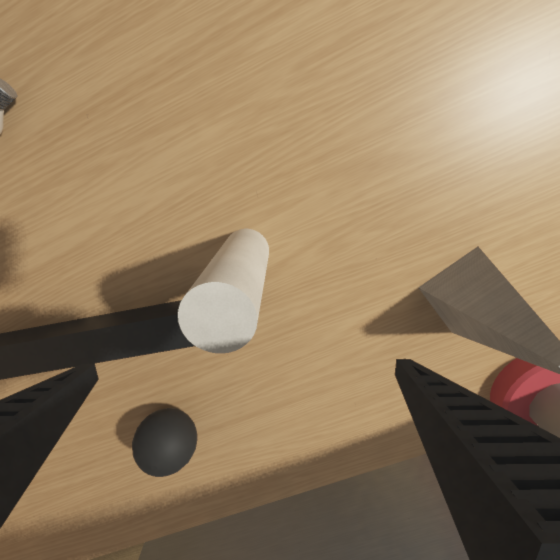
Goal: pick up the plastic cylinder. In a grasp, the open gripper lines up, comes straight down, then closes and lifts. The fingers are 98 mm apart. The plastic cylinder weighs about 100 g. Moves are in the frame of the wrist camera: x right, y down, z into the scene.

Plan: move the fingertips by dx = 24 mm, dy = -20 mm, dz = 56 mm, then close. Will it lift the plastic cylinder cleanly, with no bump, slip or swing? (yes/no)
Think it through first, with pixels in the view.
Open fingertips: [206, 300] and [403, 296]
Their height above the table: 97 mm
Way in: a finger hits the plastic cylinder at [186, 325].
Answer: no

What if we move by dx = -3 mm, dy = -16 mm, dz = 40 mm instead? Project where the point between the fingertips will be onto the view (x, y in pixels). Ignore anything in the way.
[248, 309]

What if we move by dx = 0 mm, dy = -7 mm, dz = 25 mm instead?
[251, 335]
